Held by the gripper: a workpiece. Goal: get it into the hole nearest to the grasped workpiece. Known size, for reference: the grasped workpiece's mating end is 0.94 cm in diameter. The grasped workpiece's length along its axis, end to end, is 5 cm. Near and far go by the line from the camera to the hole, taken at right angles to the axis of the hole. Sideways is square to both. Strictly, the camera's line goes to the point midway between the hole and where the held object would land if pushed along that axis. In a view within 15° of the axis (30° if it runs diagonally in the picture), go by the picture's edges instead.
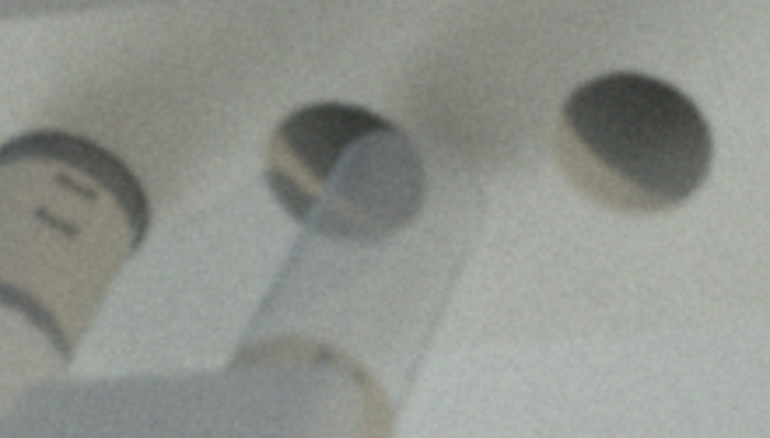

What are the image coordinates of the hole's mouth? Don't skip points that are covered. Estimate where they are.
[346, 174]
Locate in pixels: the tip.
[412, 190]
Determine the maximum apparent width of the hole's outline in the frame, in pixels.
166 px
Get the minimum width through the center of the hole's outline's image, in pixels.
128 px
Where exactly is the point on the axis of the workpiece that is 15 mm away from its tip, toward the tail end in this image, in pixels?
[351, 316]
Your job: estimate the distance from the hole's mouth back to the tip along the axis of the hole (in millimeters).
3.5 mm
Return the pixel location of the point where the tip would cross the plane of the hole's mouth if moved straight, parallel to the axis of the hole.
[423, 160]
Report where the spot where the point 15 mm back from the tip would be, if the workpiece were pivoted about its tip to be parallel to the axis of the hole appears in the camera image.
[360, 333]
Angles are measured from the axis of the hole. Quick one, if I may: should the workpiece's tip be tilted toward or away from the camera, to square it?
Toward
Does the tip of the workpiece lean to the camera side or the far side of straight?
It leans to the far side, by 4°.
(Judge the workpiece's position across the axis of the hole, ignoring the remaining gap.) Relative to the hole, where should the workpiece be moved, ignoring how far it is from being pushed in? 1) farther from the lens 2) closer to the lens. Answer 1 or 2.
1
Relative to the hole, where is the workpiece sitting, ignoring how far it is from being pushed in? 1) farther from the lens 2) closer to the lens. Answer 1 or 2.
2
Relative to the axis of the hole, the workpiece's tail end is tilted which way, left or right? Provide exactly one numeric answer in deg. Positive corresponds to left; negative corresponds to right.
3
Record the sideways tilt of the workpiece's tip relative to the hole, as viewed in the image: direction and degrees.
Right, 3°
